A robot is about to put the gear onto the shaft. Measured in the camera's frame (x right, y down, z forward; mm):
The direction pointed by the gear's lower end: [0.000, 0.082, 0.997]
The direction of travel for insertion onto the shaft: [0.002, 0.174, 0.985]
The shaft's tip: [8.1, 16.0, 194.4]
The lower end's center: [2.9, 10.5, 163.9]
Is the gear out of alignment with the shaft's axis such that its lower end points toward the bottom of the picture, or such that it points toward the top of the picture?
Up
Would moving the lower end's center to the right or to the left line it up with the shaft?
Right
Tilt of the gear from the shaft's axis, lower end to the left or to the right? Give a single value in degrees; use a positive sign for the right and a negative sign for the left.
0
